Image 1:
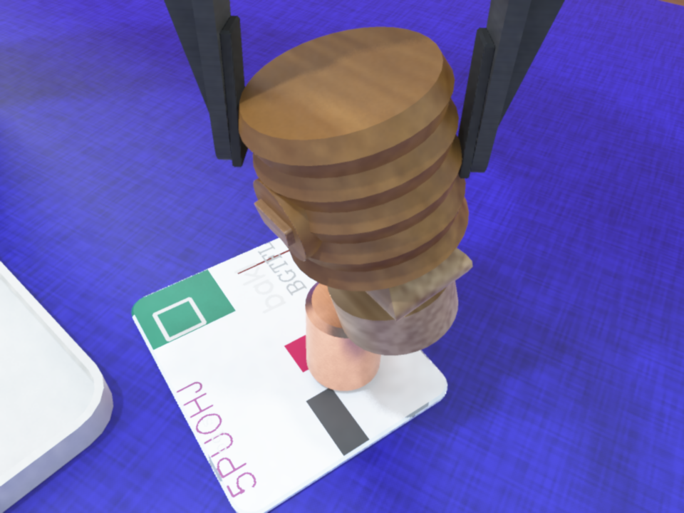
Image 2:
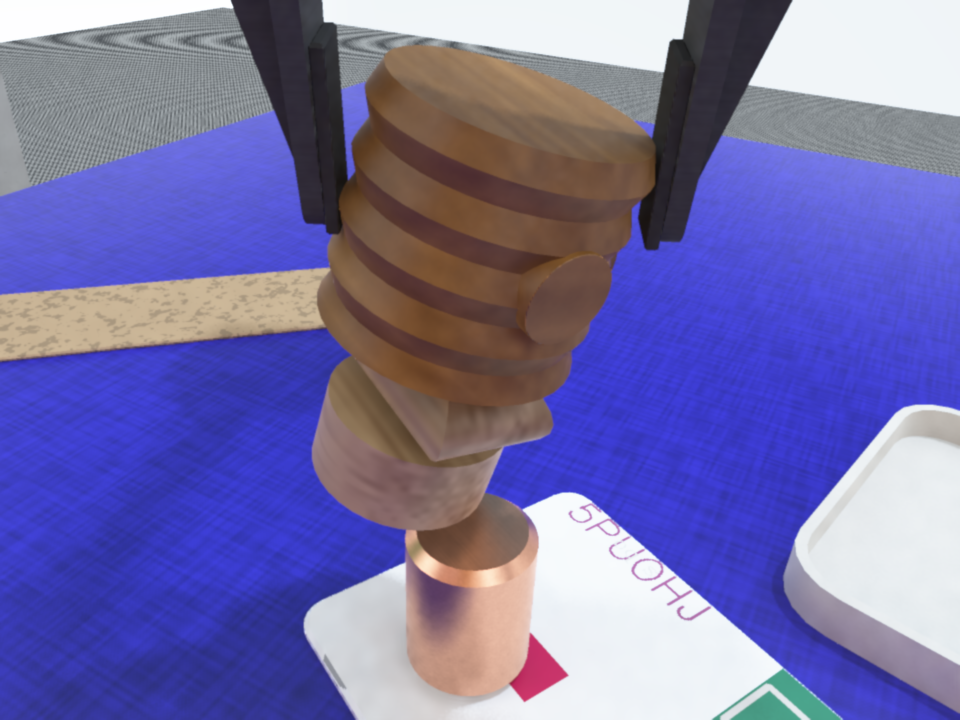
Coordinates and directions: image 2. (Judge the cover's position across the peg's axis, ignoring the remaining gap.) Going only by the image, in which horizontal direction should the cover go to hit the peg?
Rightward
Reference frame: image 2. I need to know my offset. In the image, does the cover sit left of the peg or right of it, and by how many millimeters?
Left of it, 13 mm
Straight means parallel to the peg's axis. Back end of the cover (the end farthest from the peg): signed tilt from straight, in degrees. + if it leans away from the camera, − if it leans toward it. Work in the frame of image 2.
-2.3°
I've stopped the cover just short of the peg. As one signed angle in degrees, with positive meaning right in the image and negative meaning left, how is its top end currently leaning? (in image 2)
14.9°
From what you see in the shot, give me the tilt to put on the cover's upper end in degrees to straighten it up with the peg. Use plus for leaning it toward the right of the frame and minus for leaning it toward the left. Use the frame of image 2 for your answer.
-14.9°
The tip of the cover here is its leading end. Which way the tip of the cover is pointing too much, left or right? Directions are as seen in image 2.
It points too much to the left.
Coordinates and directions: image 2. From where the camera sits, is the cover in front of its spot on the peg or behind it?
behind
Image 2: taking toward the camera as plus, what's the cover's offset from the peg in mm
-8 mm
